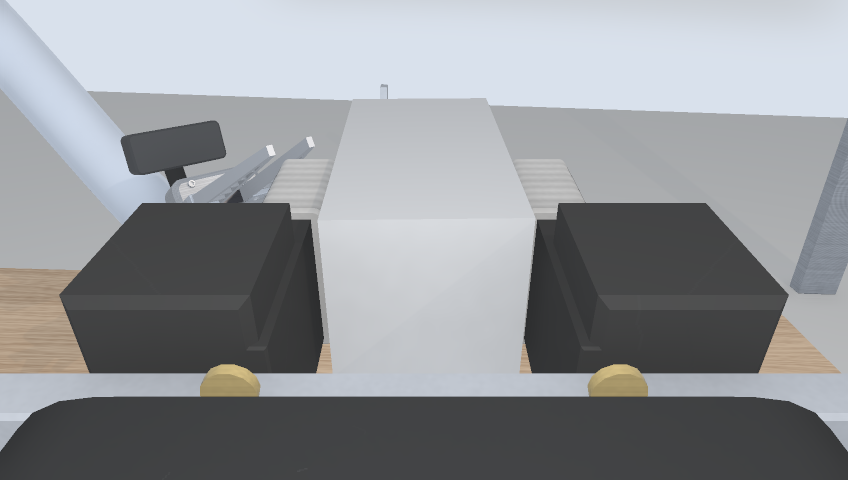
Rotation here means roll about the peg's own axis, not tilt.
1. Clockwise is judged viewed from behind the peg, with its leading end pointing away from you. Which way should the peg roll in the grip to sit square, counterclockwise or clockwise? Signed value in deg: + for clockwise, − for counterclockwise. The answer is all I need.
0.0

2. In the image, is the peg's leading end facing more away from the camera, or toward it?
Away
